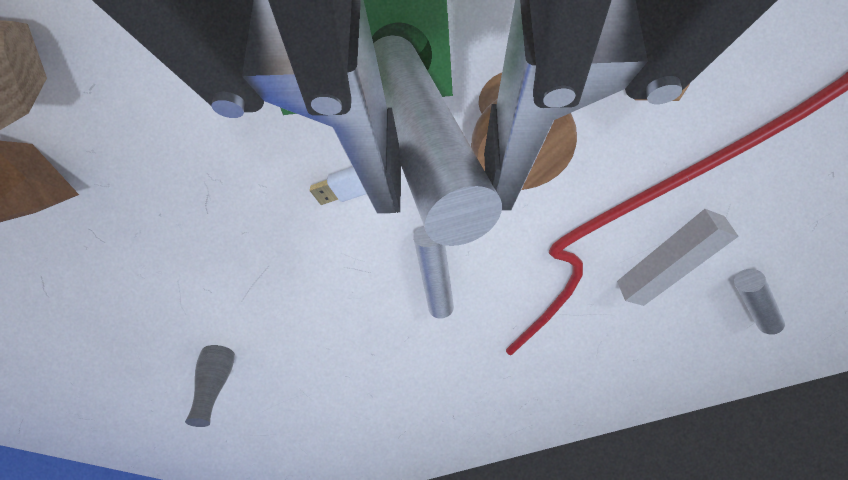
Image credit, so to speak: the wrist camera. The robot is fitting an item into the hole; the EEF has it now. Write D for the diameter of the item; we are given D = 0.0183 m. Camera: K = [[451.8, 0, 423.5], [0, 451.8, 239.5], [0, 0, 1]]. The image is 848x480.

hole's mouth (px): [399, 56]
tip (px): [391, 63]
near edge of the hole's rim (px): [399, 22]
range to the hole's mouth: 17.4 cm
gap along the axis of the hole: 10.4 mm
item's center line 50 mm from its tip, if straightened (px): [389, 153]
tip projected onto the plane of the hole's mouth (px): [391, 49]

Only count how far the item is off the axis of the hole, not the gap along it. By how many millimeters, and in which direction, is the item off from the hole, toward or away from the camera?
2.4 mm toward the camera

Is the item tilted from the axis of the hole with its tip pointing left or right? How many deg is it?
left, 13°

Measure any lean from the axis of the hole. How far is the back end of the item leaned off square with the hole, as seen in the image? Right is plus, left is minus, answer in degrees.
13°

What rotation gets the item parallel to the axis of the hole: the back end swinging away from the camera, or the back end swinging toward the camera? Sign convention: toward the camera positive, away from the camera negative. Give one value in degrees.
-1

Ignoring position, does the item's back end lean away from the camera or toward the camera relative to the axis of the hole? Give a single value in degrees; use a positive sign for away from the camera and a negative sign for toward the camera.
-1

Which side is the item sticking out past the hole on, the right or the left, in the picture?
left
